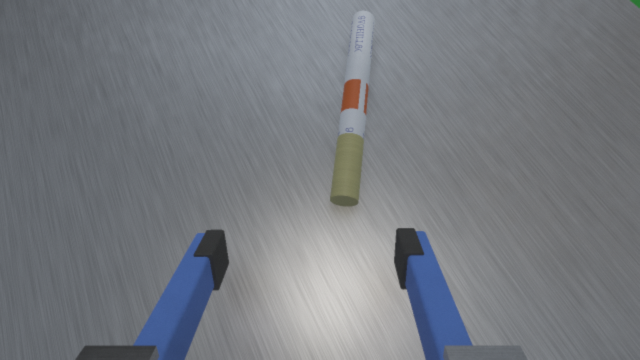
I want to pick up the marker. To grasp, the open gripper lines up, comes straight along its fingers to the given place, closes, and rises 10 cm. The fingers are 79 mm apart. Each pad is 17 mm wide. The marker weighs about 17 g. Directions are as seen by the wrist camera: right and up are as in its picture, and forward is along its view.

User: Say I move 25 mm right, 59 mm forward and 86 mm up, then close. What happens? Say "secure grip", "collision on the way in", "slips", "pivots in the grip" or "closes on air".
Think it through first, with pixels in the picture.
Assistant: Open fingertips: [289, 93] and [415, 91]
Their height above the table: 14 mm
Way in: clear.
The fingers overlap it by 14 mm from their tips.
Width at the pads: 15 mm
Once gripped, the pads press on it about 10° from head-on.
Weight: about 17 g
Center of mass: [354, 100]
The pads can hold that.
Answer: secure grip
